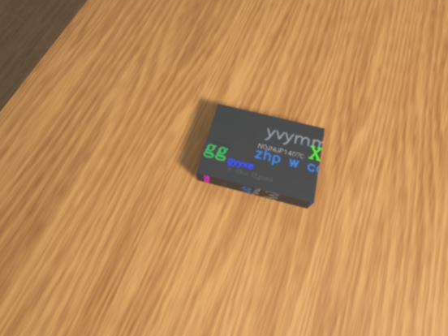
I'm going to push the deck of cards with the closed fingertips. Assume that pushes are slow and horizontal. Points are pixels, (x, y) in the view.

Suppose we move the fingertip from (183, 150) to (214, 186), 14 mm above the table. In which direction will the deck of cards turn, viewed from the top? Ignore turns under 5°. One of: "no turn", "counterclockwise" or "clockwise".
counterclockwise
